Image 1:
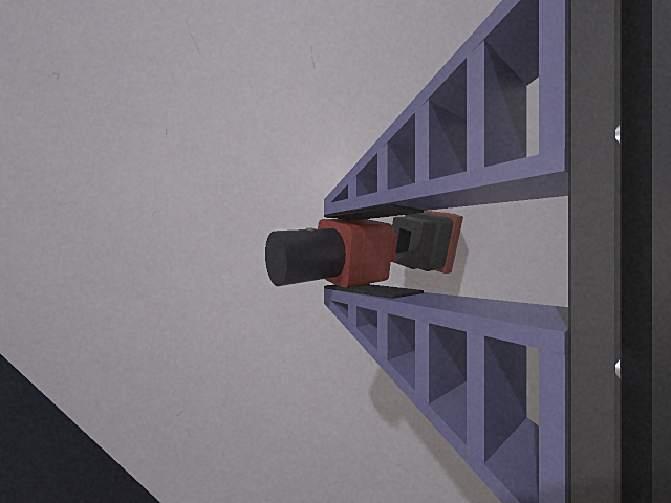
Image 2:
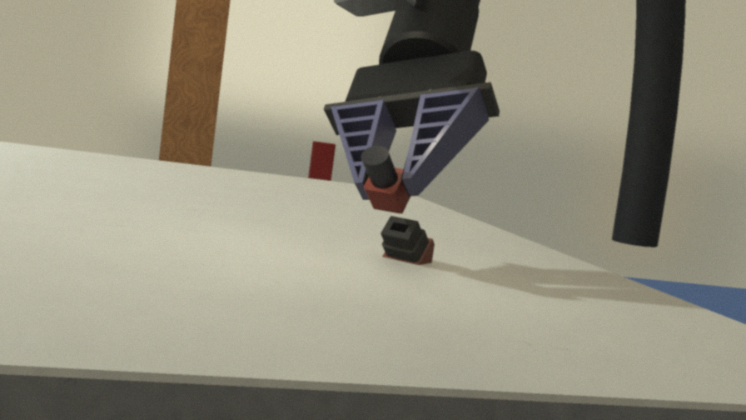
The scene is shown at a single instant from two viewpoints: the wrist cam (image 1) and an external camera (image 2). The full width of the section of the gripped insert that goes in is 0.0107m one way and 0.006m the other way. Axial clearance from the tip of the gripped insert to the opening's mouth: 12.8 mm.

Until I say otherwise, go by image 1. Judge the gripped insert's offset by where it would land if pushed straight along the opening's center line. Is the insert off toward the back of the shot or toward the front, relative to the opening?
Toward the front
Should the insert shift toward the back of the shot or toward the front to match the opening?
Toward the back
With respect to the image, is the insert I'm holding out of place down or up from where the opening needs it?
down
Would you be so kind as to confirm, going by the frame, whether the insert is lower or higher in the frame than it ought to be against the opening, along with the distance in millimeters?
Lower, 1.2 mm
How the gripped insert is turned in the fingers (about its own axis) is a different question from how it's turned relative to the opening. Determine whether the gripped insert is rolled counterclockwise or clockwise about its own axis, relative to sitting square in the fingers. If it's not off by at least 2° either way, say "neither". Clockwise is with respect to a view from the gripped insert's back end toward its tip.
clockwise
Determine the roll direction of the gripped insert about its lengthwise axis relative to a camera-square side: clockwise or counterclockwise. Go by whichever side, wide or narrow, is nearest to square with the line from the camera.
clockwise
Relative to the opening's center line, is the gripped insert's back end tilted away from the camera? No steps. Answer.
yes
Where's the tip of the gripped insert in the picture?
(390, 246)
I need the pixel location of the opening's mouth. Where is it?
(403, 242)
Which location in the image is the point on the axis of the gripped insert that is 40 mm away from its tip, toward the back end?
(301, 256)
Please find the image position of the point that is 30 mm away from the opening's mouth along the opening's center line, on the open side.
(351, 246)
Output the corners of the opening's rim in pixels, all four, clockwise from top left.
(399, 228), (411, 231), (407, 256), (395, 253)
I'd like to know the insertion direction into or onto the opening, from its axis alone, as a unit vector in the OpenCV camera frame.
[0.77, -0.07, 0.63]
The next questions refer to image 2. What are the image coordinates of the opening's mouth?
(399, 227)
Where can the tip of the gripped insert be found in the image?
(396, 209)
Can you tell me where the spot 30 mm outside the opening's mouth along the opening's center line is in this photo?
(386, 194)
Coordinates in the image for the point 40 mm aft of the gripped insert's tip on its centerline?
(379, 165)
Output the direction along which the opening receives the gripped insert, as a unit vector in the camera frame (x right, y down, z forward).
[0.28, 0.66, 0.70]
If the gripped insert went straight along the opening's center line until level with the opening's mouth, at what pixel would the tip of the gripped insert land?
(402, 222)
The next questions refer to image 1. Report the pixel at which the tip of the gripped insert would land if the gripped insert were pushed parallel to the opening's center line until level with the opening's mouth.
(410, 244)
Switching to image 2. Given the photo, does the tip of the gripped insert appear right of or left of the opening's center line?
right
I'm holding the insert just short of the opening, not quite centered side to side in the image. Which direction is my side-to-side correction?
Leftward.
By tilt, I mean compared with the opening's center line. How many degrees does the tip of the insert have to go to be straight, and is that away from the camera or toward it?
3°, toward the camera
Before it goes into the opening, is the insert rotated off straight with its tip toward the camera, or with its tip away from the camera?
It's rotated with its tip away from the camera.
